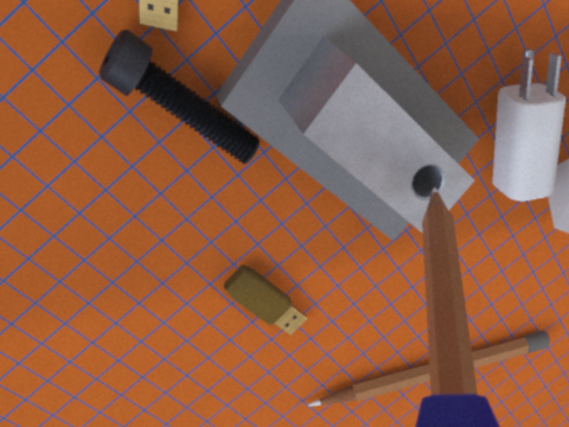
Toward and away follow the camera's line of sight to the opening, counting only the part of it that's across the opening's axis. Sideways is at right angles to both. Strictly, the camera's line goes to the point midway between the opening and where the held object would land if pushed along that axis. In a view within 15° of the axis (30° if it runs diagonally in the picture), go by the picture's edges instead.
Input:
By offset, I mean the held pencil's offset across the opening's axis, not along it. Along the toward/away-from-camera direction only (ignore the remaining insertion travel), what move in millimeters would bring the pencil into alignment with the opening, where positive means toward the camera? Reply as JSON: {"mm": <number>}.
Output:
{"mm": 3.1}
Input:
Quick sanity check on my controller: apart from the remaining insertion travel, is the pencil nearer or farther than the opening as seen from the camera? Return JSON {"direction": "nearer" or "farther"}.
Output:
{"direction": "farther"}
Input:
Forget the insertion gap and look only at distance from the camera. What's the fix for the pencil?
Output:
Move it toward the camera.
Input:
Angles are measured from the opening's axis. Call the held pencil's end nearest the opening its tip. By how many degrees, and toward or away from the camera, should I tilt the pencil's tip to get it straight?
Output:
14 degrees, toward the camera.
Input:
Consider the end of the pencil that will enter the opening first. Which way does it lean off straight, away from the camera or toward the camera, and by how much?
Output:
Away from the camera, 14°
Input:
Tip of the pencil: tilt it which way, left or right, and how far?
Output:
14° to the left
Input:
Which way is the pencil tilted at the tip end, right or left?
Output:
Right
